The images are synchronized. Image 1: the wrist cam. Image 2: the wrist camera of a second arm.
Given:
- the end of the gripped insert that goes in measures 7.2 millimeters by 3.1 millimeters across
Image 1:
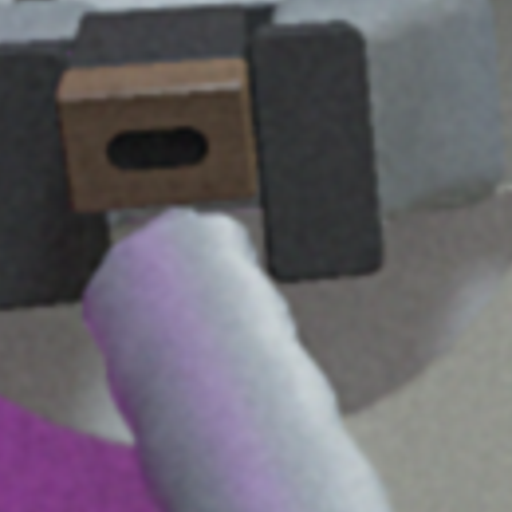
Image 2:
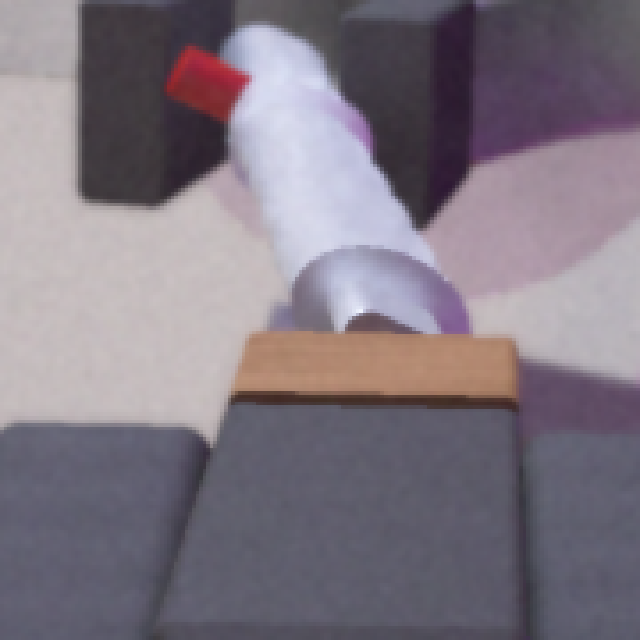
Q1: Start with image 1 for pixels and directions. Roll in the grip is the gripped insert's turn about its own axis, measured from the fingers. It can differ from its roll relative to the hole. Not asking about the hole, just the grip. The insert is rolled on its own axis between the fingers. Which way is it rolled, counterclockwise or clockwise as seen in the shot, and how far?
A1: Counterclockwise, 26°

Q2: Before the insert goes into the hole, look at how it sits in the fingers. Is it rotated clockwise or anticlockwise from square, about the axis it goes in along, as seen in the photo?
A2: It's rotated anticlockwise from square.

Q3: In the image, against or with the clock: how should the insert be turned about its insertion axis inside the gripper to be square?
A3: with the clock

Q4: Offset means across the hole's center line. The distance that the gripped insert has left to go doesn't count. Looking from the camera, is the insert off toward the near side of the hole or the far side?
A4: Far side

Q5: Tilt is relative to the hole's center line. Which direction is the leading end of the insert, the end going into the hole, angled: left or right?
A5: left

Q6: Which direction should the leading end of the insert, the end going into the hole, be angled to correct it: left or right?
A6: right

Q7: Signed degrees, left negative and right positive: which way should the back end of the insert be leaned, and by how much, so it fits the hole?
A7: -14°

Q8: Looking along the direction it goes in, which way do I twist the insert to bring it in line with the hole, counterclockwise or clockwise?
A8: Twist it 27° clockwise.

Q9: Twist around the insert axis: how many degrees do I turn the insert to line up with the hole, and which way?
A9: 27°, clockwise

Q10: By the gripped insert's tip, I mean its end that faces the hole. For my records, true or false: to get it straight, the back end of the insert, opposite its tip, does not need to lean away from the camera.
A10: True

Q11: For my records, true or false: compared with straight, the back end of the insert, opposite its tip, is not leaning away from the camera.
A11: False
